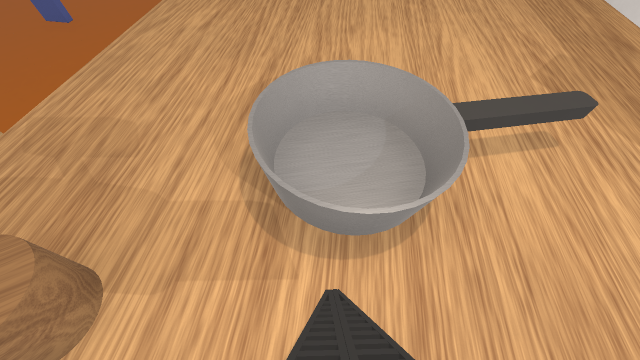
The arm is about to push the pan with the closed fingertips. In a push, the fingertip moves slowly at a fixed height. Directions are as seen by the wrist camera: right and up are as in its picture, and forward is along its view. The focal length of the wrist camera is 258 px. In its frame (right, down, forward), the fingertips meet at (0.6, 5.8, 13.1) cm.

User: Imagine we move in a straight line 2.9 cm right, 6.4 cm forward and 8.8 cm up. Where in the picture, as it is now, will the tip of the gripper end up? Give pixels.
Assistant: (366, 139)

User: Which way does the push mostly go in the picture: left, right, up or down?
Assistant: up

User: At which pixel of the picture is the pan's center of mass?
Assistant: (360, 148)

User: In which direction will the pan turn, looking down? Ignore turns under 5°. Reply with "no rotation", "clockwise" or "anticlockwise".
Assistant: no rotation

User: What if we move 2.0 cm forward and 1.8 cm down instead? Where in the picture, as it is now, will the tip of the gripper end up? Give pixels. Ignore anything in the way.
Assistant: (330, 309)

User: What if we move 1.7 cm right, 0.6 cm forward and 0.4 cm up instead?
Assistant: (363, 282)

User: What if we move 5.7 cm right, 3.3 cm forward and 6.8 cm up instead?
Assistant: (419, 163)
